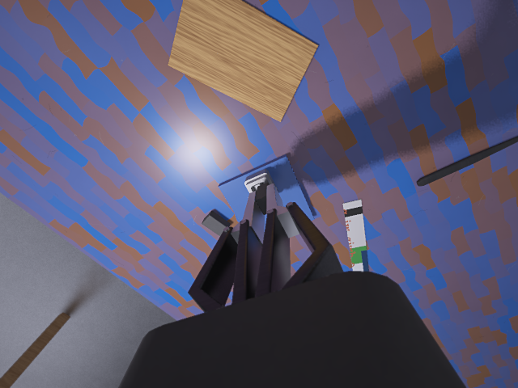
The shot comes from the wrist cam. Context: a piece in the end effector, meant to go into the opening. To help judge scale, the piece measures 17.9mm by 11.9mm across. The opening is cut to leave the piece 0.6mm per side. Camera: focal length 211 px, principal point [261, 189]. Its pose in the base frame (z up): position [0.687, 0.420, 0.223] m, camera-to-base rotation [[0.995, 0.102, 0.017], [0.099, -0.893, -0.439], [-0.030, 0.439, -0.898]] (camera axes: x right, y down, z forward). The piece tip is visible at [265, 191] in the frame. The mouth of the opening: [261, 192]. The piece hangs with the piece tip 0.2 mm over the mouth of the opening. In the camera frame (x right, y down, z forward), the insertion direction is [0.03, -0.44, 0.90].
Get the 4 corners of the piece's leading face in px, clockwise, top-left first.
[257, 186], [267, 182], [274, 195], [264, 199]

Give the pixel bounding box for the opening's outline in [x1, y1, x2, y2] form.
[251, 182, 271, 202]

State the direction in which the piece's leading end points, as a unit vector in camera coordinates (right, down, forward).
[0.03, -0.44, 0.90]

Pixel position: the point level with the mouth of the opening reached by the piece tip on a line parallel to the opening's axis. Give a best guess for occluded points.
[265, 191]

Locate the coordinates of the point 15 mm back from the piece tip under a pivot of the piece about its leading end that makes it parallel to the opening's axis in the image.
[265, 198]

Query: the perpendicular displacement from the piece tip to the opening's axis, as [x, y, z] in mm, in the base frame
[-4.2, -2.2, 0.0]

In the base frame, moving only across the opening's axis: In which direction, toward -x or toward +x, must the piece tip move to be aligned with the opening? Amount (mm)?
4.2 mm -x

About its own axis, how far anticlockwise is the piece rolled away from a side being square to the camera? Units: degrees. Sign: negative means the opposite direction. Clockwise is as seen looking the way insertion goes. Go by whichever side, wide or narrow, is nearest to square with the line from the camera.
27

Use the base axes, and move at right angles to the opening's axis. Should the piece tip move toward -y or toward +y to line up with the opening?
-y

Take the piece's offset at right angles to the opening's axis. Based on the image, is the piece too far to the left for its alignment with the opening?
No

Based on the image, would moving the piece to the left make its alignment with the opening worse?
No

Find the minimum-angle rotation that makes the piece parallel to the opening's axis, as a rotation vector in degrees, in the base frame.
[0, 0, 0]

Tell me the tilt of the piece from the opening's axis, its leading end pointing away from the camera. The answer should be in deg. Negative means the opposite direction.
0

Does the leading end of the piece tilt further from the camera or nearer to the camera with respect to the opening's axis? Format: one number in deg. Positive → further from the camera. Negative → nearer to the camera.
0
